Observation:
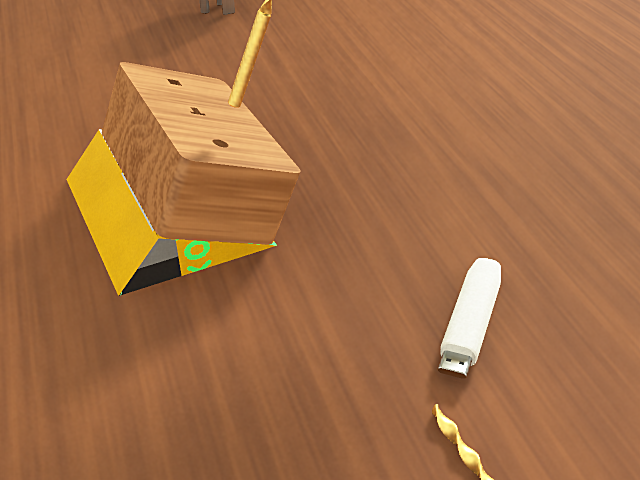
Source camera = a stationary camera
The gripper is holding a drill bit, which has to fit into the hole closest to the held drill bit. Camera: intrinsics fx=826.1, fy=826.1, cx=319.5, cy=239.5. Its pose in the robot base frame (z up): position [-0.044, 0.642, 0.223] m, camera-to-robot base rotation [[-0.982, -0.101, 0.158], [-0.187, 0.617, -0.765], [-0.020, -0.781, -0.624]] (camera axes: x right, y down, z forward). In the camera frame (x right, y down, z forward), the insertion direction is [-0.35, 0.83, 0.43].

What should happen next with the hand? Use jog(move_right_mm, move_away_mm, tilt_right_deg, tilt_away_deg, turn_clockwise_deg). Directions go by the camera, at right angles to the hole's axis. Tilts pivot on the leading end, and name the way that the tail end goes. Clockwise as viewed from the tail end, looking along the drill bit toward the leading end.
jog(-0.1, 0.0, 0, 0, 0)
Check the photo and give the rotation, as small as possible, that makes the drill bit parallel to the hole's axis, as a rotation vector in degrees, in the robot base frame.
[0, 0, 0]
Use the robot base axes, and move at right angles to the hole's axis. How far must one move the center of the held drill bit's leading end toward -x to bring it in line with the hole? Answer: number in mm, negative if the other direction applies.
-0.1
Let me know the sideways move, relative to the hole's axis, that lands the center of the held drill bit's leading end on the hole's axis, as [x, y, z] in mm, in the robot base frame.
[0.1, 0.0, 0.0]
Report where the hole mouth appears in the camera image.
x=220, y=143
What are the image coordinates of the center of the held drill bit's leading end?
x=233, y=105
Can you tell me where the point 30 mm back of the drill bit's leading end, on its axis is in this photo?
x=264, y=13
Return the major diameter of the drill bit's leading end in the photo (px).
11 px
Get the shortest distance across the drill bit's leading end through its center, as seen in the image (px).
3 px
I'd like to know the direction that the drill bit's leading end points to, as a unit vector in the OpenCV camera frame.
[-0.35, 0.83, 0.43]
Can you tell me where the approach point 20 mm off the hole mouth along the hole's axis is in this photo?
x=239, y=85
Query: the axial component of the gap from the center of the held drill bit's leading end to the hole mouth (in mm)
13.5 mm
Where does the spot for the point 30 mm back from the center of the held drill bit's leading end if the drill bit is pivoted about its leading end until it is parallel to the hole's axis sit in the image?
x=264, y=13
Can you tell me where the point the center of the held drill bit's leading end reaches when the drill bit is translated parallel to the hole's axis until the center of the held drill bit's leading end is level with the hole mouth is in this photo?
x=220, y=143
